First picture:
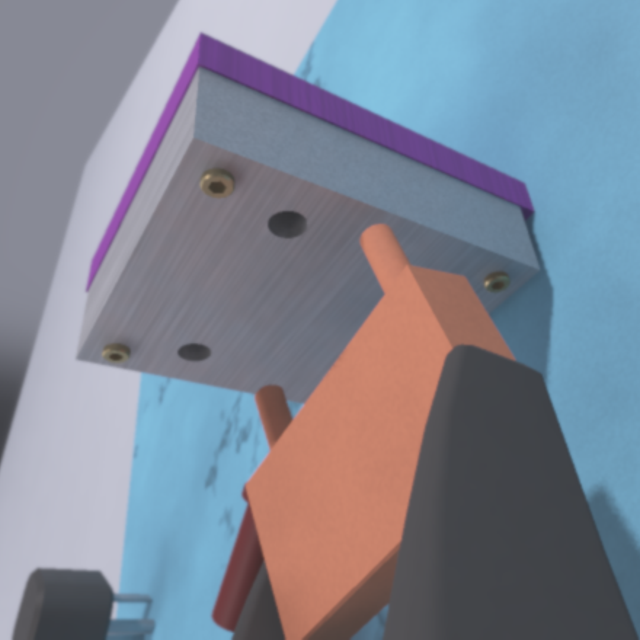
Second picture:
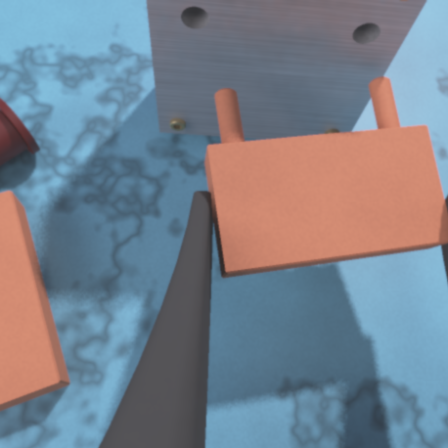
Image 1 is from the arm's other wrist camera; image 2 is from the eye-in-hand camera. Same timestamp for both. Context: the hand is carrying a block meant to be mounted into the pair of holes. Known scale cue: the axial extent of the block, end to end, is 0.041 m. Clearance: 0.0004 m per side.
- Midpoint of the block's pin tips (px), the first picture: x=317, y=319
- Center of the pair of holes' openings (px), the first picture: x=236, y=295
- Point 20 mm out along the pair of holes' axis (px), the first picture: x=234, y=401
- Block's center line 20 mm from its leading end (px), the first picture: x=357, y=420
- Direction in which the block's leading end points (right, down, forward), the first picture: [-0.38, -0.71, 0.60]
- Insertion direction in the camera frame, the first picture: [-0.14, -0.78, 0.61]
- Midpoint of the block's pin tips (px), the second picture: x=304, y=86
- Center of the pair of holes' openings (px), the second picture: x=282, y=26
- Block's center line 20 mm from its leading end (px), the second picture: x=319, y=167
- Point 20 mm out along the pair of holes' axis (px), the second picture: x=285, y=103
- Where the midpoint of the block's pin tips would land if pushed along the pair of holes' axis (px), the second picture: x=302, y=63
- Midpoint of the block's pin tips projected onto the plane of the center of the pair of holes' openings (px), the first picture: x=314, y=287
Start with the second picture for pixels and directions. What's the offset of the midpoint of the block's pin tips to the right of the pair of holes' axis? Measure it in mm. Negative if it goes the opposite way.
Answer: 4.2
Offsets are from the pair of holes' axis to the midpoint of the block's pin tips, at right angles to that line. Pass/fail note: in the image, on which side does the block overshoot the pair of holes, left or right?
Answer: Right
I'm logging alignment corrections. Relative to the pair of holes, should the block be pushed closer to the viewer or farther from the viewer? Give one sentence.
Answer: It should be pushed closer to the viewer.
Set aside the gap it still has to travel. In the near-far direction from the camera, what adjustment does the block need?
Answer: Move it nearer the camera.
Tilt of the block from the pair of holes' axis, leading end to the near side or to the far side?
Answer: Near side
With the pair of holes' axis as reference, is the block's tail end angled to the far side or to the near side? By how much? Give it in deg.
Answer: 13° to the far side
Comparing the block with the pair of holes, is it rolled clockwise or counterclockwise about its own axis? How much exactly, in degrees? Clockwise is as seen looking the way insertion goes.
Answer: 1° clockwise
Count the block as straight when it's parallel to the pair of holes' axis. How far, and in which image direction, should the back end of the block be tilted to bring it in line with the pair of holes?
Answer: 7° to the left
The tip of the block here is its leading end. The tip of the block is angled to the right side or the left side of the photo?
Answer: It is angled to the left side.
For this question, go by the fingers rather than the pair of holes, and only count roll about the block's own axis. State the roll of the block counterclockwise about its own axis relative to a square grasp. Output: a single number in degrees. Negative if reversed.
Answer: -8
